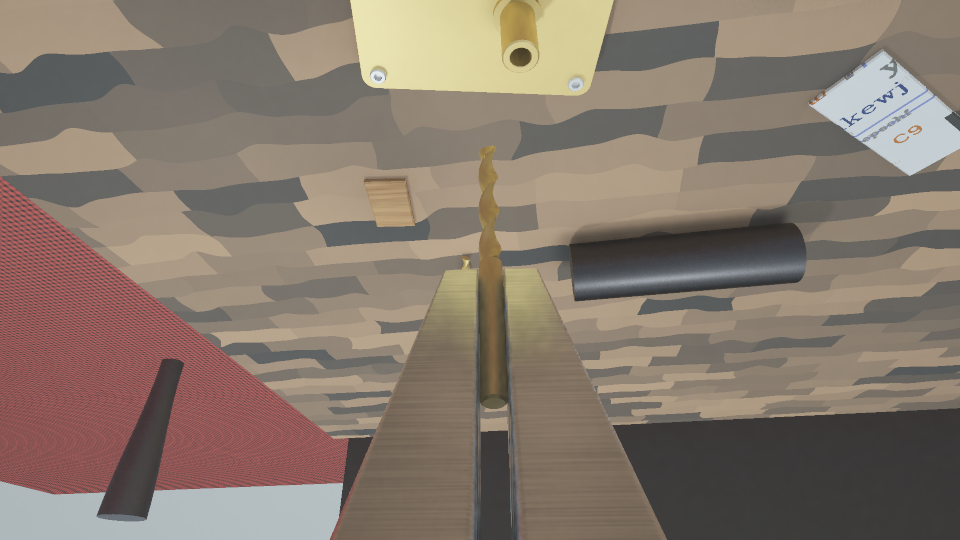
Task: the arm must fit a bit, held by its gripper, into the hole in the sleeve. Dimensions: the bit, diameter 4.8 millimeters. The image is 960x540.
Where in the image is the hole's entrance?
[520, 57]

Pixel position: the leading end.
[487, 150]

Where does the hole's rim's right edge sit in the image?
[531, 56]

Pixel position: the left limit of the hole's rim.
[509, 58]

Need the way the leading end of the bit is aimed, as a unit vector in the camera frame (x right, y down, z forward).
[-0.01, -0.75, 0.67]

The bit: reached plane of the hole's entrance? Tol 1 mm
No

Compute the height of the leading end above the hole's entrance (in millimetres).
28.3

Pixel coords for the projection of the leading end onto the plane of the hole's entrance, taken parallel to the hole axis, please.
[485, 78]

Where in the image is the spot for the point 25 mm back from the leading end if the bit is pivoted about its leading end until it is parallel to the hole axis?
[489, 227]

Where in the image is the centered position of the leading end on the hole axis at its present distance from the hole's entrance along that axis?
[526, 129]

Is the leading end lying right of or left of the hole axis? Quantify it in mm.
10.0 mm left

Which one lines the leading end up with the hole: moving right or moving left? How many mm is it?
10.0 mm right

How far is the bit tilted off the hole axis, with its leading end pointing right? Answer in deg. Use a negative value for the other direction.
-1

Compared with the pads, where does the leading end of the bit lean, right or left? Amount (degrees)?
0°

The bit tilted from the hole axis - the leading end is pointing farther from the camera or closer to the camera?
Farther

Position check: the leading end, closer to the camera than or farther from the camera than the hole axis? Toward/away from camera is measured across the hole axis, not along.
Farther

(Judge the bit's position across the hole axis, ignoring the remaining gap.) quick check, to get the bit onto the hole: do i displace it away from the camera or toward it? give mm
toward the camera, 6.0 mm
